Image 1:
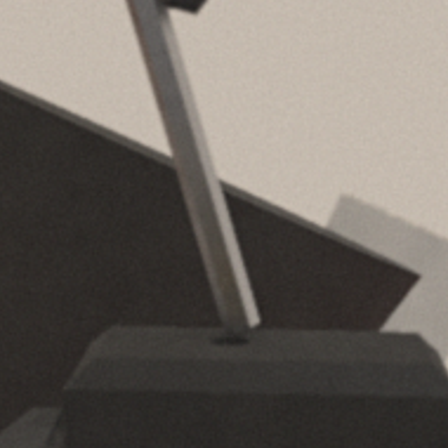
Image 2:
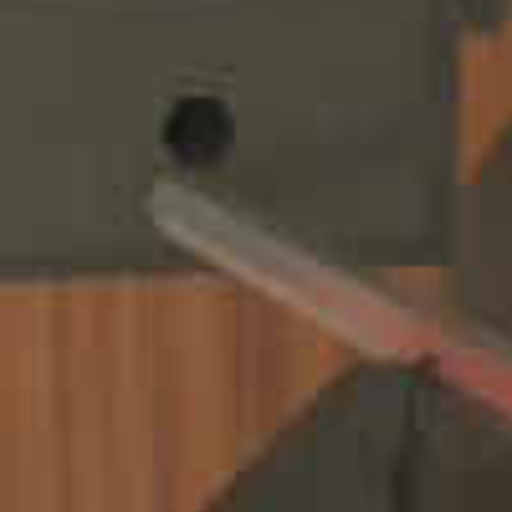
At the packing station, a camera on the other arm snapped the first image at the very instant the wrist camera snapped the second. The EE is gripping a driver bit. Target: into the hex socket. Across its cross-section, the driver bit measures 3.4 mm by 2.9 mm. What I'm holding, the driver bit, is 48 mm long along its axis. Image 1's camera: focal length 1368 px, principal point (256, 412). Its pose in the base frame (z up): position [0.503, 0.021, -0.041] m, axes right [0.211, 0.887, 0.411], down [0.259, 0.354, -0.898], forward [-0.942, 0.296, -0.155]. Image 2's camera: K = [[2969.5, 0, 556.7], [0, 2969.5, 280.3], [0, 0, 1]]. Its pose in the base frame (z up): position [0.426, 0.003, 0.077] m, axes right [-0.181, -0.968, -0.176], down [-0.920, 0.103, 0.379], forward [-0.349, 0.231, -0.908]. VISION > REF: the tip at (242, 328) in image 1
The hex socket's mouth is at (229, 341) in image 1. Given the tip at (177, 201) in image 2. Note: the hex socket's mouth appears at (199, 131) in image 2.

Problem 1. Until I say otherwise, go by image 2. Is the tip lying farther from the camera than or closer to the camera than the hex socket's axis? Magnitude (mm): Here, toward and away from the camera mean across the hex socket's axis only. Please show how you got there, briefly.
Image 2: tip at (177, 201), hex socket at (199, 131)
Image 1: tip at (242, 328), hex socket at (229, 341)
Let g be the gap along the axis, d the offset away from image 2's camera, and s the offset to the right in image 2
s ≈ -2.3 mm
In image 2 it looks 2.7 mm out along the axis: 0.28 g + 0.96 d + 0.03 s = 2.7
In image 1 it looks 1.2 mm out along the axis: 0.98 g + 0.2 d - 0.07 s = 1.2
Solving: g = 0.5 mm, d = 2.7 mm
Answer: 2.7 mm farther
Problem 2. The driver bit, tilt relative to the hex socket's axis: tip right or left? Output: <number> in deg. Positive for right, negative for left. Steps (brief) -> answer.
Tip at (177, 201)
30 mm back along its center line: (468, 365)
If it were straight, that would be at (259, 411)
The difference has a component of 212.4 px right
At about 24.74 px/mm, that's 212.4 / 24.74 = 8.6 mm
Its rear end leans asin(8.6 / 30) = 17° that way, so its tip points left
Answer: -17
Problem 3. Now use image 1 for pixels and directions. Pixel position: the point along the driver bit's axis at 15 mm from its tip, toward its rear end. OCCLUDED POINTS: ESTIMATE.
(196, 171)
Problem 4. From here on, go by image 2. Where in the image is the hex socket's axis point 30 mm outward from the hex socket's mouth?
(286, 326)
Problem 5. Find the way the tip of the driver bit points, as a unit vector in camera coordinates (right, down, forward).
[-0.50, -0.25, 0.83]
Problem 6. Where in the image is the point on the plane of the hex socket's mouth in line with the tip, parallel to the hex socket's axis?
(175, 198)
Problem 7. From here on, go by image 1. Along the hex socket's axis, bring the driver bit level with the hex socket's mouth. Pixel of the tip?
(242, 333)
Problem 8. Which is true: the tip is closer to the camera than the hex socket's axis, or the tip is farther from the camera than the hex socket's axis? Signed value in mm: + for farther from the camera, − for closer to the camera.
3.4
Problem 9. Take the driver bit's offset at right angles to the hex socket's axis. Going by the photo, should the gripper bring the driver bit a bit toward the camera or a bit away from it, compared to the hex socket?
A bit toward the camera, 3.4 mm.
